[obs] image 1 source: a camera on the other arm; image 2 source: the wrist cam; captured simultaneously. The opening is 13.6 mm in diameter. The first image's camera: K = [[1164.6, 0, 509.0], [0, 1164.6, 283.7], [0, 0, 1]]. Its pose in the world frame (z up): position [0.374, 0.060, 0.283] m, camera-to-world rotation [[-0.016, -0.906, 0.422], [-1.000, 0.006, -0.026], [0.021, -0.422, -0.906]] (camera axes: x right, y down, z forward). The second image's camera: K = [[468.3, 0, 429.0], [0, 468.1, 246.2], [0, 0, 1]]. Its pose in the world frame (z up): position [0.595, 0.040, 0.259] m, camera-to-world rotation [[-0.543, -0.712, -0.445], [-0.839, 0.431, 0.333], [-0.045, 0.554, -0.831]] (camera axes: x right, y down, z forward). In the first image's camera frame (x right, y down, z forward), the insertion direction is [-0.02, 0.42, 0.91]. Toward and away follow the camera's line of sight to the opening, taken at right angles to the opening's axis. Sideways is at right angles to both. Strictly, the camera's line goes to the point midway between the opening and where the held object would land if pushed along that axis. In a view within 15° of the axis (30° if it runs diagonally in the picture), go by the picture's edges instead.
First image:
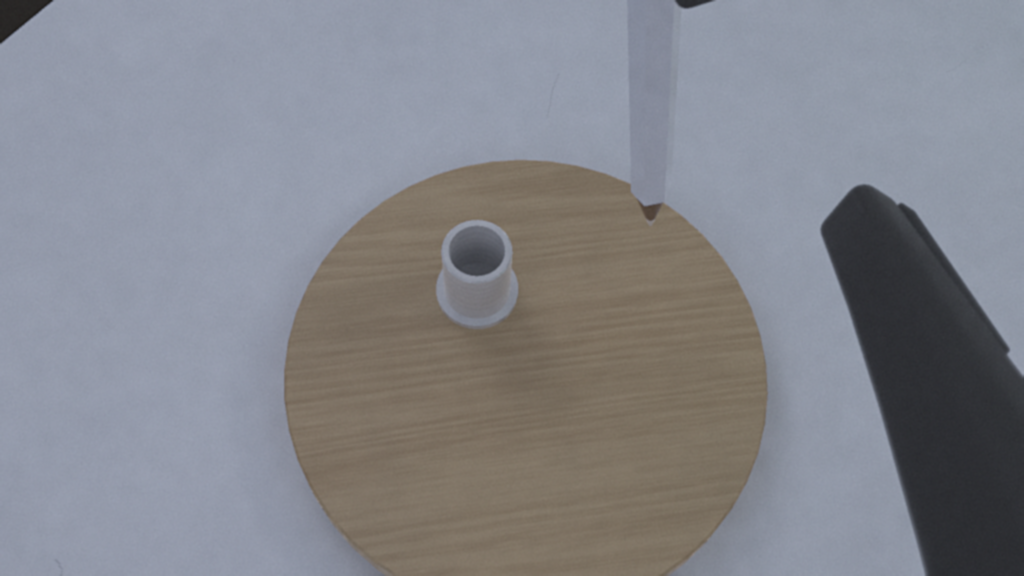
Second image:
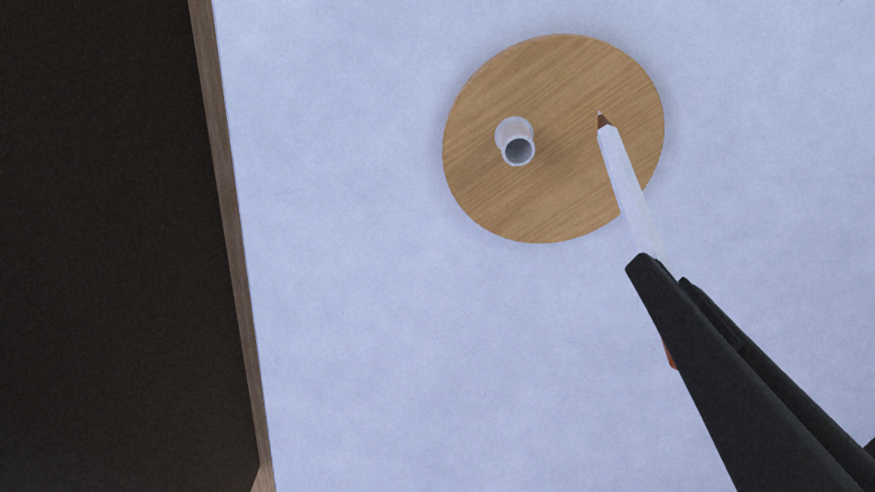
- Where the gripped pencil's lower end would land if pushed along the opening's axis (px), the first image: [645, 242]
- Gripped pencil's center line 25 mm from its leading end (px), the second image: [608, 138]
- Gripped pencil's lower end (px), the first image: [650, 224]
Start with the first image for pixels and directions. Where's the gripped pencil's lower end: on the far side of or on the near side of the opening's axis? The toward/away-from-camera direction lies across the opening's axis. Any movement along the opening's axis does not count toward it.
Far side
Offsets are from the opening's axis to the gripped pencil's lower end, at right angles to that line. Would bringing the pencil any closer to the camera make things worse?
No
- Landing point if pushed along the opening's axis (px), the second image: [593, 105]
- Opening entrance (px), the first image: [476, 250]
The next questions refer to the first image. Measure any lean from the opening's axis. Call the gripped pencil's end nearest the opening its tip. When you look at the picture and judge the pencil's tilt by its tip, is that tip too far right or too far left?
The tip is too far right.
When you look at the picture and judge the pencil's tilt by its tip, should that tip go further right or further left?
The tip should go further left.
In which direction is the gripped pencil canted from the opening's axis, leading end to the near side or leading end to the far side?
Far side
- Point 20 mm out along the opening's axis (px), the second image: [523, 167]
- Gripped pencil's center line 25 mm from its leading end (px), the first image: [651, 179]
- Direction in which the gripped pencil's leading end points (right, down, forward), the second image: [0.10, -0.67, 0.74]
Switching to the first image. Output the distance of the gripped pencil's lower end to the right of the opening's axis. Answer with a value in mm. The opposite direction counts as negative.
39.8
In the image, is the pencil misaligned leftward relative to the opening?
No
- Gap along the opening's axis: 9.6 mm
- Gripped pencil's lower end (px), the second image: [598, 111]
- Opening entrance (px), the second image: [518, 151]
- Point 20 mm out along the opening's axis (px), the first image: [476, 210]
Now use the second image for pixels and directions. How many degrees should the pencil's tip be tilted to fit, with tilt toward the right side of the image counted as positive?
-7°
